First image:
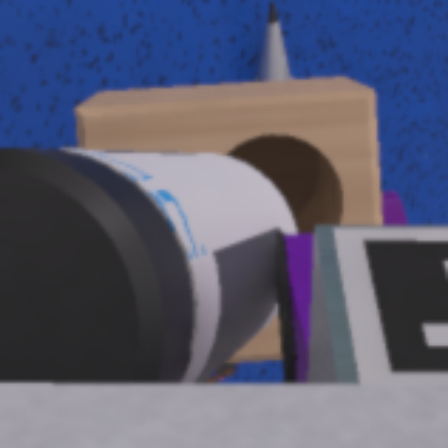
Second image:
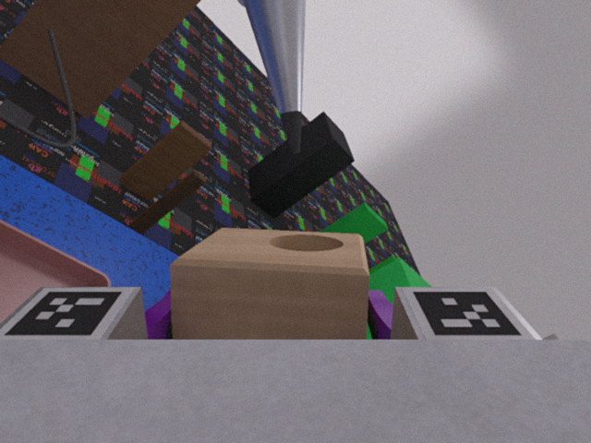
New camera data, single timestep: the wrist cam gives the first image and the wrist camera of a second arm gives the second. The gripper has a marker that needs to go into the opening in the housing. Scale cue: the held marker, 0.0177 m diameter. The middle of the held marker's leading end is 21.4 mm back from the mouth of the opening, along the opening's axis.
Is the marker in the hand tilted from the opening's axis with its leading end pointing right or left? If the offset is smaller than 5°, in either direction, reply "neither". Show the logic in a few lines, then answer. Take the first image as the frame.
Leading end at (260, 230)
50 mm back along its center line: (172, 261)
If it were straight, that would be at (284, 326)
The difference has a component of 111.8 px left
At about 12.43 px/mm, that's 111.8 / 12.43 = 9.0 mm
Its tail end leans asin(9.0 / 50) = 10° that way, so its leading end points right
So: Right
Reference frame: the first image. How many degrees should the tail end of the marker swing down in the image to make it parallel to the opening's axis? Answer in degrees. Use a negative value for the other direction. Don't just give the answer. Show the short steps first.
Leading end at (260, 230)
50 mm back along its center line: (172, 261)
If it were straight, that would be at (284, 326)
The difference has a component of 62.9 px up in the image
At about 12.37 px/mm, that's 62.9 / 12.37 = 5.1 mm
Its tail end leans asin(5.1 / 50) = 6° that way, so its leading end points down in the image
So: 6
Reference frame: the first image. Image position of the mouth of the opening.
(275, 202)
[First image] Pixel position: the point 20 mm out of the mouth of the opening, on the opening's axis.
(283, 224)
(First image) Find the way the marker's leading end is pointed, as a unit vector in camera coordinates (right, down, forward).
[0.17, 0.08, 0.98]
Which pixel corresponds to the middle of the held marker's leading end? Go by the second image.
(296, 153)
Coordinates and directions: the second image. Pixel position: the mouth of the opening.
(305, 242)
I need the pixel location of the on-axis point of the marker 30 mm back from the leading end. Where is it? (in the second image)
(278, 25)
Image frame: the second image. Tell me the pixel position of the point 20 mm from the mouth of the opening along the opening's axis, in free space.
(308, 159)
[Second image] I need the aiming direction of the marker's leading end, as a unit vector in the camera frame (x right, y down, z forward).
[0.14, 0.99, 0.03]
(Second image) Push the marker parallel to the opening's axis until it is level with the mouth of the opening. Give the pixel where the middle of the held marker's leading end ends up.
(294, 241)
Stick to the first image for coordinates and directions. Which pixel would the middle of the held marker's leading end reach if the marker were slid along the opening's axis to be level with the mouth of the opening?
(253, 205)
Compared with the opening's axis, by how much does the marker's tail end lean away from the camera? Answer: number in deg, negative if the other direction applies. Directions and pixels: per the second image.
7
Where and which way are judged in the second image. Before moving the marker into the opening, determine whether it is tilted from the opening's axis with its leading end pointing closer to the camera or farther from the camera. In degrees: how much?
Closer, 7°
